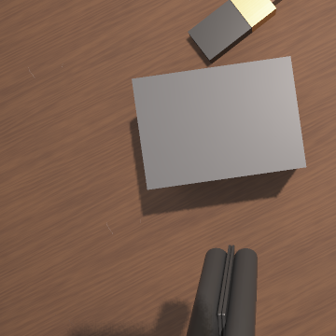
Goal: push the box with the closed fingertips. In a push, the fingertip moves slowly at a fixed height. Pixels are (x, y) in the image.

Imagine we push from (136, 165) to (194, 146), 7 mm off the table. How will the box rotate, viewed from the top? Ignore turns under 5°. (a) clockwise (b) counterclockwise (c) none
c
